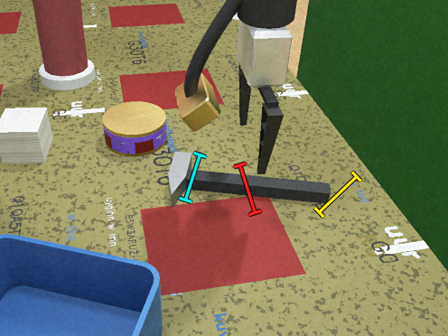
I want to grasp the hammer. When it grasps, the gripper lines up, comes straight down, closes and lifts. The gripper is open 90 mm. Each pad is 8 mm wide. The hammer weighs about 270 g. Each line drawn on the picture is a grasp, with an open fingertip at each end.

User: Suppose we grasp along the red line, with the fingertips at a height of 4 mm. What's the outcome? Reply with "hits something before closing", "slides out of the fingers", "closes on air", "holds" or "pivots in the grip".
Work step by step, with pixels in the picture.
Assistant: Open fingertips: (240, 165) and (255, 212)
Way in: clear.
The fingers overlap it by 12 mm from their tips.
Width at the pads: 21 mm
Once gripped, the pads press on it about 15° from head-on.
Weight: about 270 g
Center of mass: (188, 176), 73 mm horizontally from the middle of where it's gripped
That's more twist than the pads can resist.
Answer: pivots in the grip
